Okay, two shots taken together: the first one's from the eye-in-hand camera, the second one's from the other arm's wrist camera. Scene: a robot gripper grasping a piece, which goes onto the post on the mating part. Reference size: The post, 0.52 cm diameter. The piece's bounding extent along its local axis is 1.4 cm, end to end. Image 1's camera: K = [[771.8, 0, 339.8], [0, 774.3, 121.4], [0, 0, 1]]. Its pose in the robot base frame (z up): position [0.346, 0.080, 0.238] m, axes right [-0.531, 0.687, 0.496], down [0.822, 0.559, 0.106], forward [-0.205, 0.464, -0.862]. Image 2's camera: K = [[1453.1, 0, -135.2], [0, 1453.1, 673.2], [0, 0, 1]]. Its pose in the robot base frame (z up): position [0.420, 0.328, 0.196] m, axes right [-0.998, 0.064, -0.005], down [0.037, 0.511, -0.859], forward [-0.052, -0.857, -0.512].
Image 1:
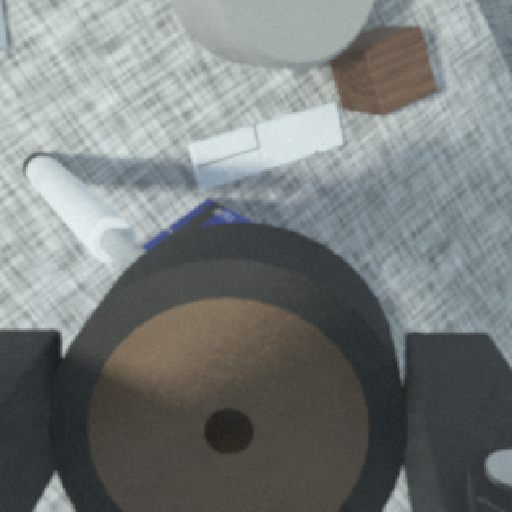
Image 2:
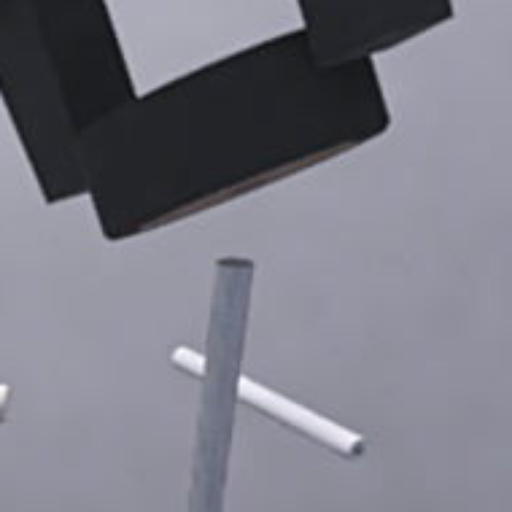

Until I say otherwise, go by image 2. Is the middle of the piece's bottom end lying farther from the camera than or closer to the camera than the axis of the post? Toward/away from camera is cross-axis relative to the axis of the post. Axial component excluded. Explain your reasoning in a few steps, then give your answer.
Image 2: leading end at (244,187), post at (235,262)
Image 1: leading end at (242,368), post at (207,332)
Let g be the gap along the axis, d the offset away from image 2's camera, and s the offset to the right in image 2
s ≈ 0.0 mm
In image 2 it looks 9.6 mm out along the axis: 0.97 g + 0.25 d = 9.6
In image 1 it looks 6.3 mm out along the axis: 0.49 g - 0.87 d + 0.08 s = 6.3
Solving: g = 10.3 mm, d = -1.5 mm
Final answer: closer
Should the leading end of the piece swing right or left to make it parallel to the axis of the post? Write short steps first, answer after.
Leading end at (244,187)
10 mm back along its center line: (221,113)
If it were straight, that would be at (254,107)
The difference has a component of 33.1 px left
At about 7.88 px/mm, that's 33.1 / 7.88 = 4.2 mm
Its back end leans asin(4.2 / 10) = 25° that way, so its leading end points right
Final answer: left
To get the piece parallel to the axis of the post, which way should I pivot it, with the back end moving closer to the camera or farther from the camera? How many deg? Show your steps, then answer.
If it were straight, the piece would be seen about 78° from end-on
It's seen about 93° from end-on
Its back end leans 93 - 78 = 15° farther from the camera, so its leading end points closer to the camera
Final answer: 15 degrees closer
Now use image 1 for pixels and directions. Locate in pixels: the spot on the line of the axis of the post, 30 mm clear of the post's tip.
(309,433)
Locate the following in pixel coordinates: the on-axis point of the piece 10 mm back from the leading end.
(233,411)
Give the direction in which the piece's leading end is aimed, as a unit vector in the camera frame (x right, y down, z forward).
[-0.02, -0.16, 0.99]
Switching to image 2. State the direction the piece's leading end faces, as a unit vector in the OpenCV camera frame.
[0.35, 0.92, 0.16]
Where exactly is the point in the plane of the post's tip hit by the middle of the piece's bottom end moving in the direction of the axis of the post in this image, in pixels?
(235,265)
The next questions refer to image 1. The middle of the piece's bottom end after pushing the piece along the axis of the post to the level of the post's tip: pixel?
(213,339)
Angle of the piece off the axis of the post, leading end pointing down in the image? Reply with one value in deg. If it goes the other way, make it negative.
-2
